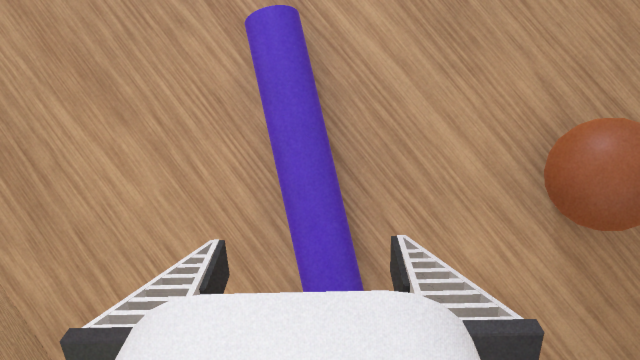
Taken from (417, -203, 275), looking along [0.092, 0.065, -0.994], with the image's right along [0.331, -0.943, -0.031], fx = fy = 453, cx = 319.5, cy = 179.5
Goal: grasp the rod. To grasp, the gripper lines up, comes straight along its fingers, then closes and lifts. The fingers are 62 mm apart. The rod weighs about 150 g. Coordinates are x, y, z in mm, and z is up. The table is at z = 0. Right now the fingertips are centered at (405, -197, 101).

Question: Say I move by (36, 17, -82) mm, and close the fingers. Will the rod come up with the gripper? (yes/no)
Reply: yes
